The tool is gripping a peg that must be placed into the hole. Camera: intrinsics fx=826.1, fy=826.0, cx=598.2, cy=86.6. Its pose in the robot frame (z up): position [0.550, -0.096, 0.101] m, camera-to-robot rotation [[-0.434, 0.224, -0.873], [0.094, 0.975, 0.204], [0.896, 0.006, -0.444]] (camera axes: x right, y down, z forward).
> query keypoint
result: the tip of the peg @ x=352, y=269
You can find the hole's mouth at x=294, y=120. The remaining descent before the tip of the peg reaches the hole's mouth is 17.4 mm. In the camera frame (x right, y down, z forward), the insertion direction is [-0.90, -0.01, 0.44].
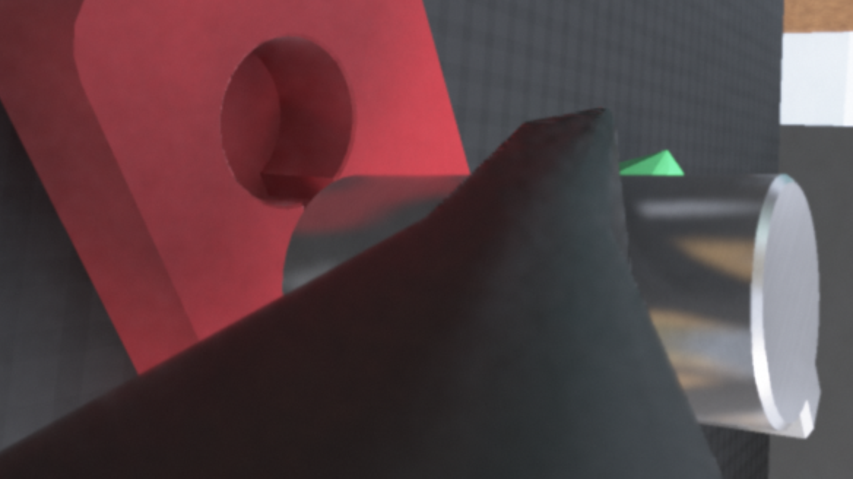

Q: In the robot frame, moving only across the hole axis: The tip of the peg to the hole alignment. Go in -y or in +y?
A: -y
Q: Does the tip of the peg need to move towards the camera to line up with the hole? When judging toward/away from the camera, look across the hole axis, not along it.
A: No
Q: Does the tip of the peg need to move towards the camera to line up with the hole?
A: No
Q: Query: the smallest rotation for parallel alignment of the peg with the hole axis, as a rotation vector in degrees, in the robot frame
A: [-3, 0, 0]
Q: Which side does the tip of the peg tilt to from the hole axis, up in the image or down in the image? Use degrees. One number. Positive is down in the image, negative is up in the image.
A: 3
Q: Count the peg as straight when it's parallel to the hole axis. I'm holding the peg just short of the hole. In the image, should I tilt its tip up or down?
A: Up
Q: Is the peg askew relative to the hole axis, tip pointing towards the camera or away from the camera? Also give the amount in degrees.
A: Away, 1°
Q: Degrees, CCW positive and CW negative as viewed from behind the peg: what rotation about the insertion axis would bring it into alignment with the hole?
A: -4°
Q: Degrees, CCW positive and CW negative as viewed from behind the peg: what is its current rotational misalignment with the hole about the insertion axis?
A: 4°
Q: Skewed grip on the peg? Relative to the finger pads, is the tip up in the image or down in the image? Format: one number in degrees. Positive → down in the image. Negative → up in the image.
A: 3
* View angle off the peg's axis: 47°
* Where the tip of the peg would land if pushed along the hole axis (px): x=245, y=254
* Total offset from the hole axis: 18.3 mm
